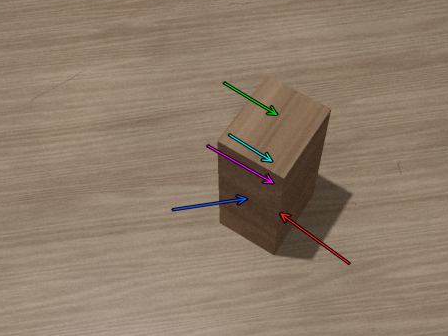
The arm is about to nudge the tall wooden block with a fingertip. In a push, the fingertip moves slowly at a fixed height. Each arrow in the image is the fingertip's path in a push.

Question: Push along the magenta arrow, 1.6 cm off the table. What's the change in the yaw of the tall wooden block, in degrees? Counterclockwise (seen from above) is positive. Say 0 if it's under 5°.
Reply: -28
